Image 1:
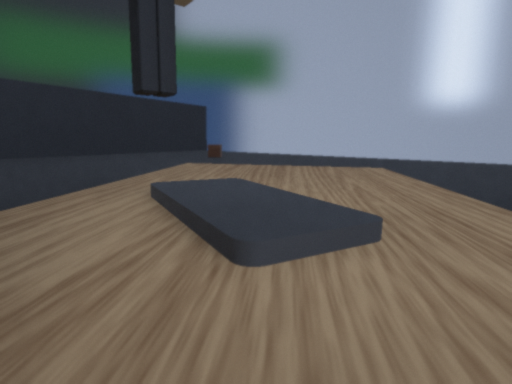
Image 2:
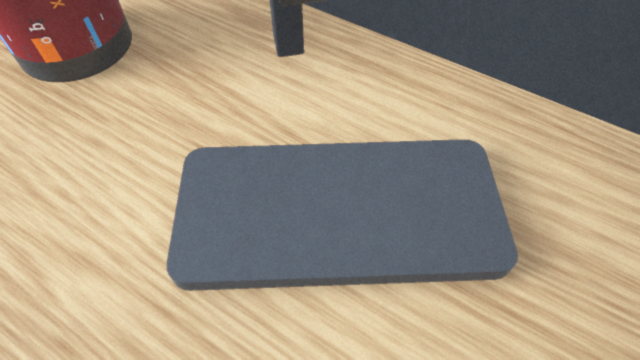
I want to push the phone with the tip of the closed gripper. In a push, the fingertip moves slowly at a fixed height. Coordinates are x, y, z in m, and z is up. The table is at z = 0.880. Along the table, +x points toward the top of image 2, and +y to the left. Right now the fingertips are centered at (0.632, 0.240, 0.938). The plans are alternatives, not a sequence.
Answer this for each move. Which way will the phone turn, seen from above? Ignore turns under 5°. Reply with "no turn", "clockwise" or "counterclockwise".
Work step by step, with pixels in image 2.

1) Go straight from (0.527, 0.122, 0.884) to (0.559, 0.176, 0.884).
Center of mass: (338, 208)
Path: (591, 332) to (438, 257)
Looking along the push, its line passes 0.001 m right of the center of mass.
The fingertip meets that side 57° from head-on, so it slides along it, and the force ends up right of the center of mass.
That turns it counterclockwise.
Answer: counterclockwise

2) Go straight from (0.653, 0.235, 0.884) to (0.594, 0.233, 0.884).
Center of mass: (338, 208)
Path: (305, 100) to (307, 190)
Looking along the push, its line passes 0.014 m right of the center of mass.
Pushing on the right turns it counterclockwise.
Answer: counterclockwise

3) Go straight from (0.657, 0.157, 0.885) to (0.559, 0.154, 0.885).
Center of mass: (338, 208)
Path: (445, 94) to (490, 256)
Looking along the push, its line passes 0.063 m left of the center of mass.
Pushing on the left turns it clockwise.
Answer: clockwise

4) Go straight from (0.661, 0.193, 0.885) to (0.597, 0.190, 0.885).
Center of mass: (338, 208)
Path: (381, 89) to (396, 185)
Looking along the push, its line passes 0.028 m left of the center of mass.
Pushing on the left turns it clockwise.
Answer: clockwise

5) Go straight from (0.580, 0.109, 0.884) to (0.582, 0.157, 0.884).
Center of mass: (338, 208)
Path: (578, 215) to (472, 211)
Looking along the push, its line passes 0.001 m right of the center of mass.
That leaves almost no lever to turn it.
Answer: no turn

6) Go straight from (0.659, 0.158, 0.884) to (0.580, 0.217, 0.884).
Center of mass: (338, 208)
Path: (443, 92) to (341, 217)
Looking along the push, its line passes 0.003 m left of the center of mass.
The fingertip meets that side 39° from head-on, so it slides along it, and the force ends up left of the center of mass.
That turns it clockwise.
Answer: clockwise
